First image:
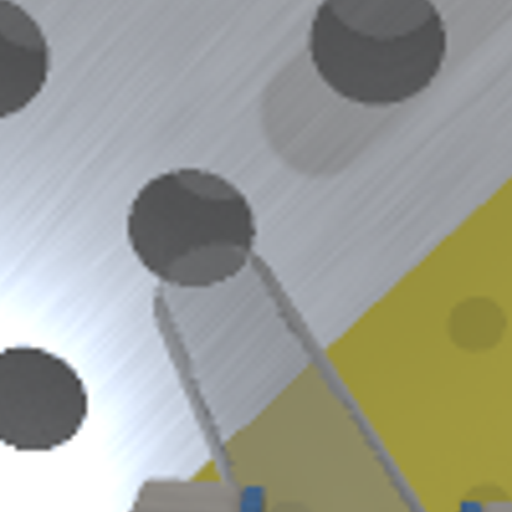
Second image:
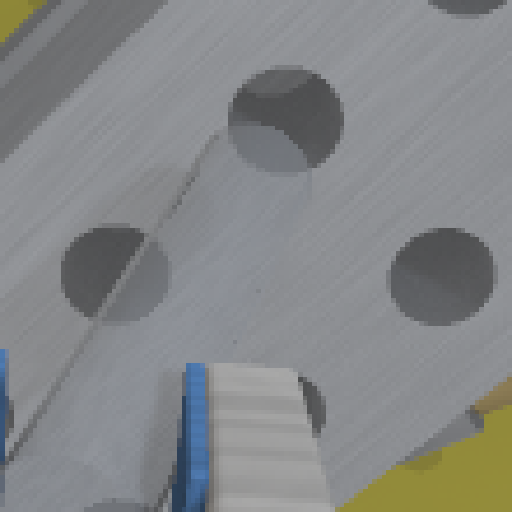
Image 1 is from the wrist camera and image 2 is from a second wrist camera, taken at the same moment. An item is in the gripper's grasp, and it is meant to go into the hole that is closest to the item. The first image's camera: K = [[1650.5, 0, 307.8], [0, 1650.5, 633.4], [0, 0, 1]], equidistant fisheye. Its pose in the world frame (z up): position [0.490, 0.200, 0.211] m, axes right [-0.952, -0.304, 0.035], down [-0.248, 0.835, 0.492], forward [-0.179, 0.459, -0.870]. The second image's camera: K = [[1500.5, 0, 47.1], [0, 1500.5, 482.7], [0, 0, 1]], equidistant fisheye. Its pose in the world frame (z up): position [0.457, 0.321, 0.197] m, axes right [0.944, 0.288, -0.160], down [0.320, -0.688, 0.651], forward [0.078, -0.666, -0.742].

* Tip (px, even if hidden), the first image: (215, 300)
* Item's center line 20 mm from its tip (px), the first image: (256, 378)
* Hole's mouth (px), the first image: (191, 229)
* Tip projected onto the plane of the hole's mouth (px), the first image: (233, 235)
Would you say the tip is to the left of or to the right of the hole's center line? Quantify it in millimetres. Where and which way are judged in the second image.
Left, 4 mm
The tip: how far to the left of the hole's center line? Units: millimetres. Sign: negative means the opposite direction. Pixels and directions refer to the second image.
4
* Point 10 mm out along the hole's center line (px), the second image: (293, 154)
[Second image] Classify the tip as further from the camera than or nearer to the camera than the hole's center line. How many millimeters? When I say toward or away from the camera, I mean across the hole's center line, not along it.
Nearer, 2 mm
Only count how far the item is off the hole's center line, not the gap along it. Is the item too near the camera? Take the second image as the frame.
Yes
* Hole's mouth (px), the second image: (286, 121)
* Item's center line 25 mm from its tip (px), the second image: (192, 288)
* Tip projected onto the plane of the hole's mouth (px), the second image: (248, 114)
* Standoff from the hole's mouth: 17 mm
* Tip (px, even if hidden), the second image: (257, 171)
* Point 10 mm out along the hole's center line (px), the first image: (178, 265)
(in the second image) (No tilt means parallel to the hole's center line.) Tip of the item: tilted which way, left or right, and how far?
17° to the right
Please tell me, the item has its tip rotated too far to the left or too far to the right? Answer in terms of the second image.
Too far to the right.
